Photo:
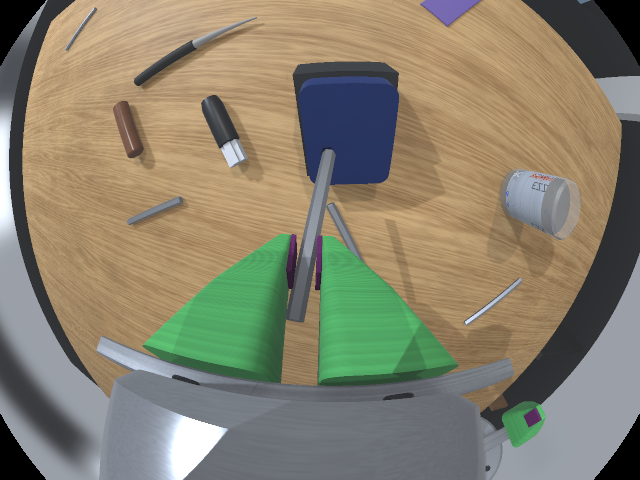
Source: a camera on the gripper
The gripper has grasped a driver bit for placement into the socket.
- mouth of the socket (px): (327, 152)
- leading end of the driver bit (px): (329, 153)
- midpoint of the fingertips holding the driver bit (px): (306, 244)
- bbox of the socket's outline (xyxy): [320, 147, 334, 157]
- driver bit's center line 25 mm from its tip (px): (320, 195)
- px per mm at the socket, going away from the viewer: 1.7
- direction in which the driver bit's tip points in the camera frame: [0.17, -0.89, 0.41]
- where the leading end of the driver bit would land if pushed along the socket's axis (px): (328, 144)
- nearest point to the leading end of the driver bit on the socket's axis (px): (327, 161)

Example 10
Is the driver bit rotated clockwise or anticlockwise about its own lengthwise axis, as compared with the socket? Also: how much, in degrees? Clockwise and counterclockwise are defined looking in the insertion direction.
7° clockwise

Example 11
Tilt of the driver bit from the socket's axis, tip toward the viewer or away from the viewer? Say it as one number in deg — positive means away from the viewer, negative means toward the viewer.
-10

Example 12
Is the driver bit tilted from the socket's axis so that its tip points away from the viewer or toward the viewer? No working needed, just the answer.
toward

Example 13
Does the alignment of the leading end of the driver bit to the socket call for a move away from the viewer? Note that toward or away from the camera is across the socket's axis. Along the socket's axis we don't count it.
yes

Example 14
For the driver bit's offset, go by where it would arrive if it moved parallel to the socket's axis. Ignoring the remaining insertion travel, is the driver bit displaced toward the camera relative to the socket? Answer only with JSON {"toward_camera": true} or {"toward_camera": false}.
{"toward_camera": true}

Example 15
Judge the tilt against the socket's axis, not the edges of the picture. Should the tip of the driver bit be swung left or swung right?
It should be swung left.

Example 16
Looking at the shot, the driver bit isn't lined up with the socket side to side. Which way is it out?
Right

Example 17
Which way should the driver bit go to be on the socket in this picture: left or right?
left

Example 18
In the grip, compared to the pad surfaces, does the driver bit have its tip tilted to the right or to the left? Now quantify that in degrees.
8° right
